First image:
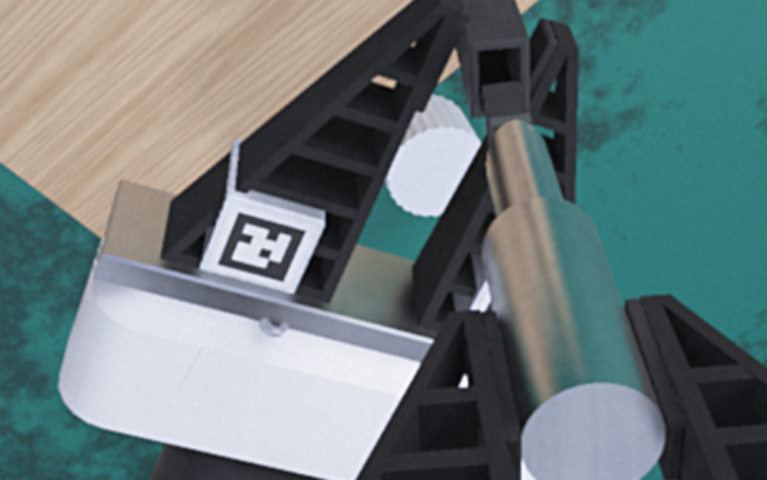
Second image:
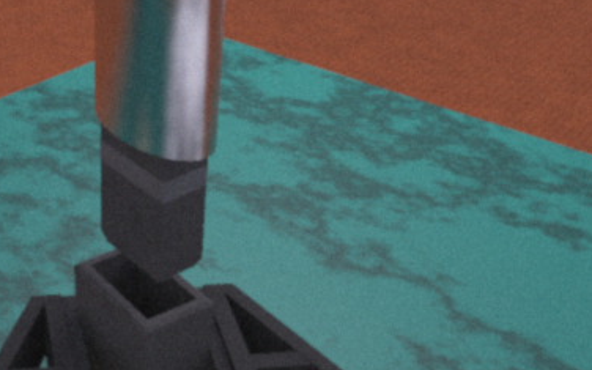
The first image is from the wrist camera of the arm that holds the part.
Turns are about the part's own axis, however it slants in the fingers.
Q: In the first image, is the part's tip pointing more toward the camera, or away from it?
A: away
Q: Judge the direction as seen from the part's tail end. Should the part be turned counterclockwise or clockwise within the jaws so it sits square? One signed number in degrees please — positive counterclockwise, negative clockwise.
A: -3
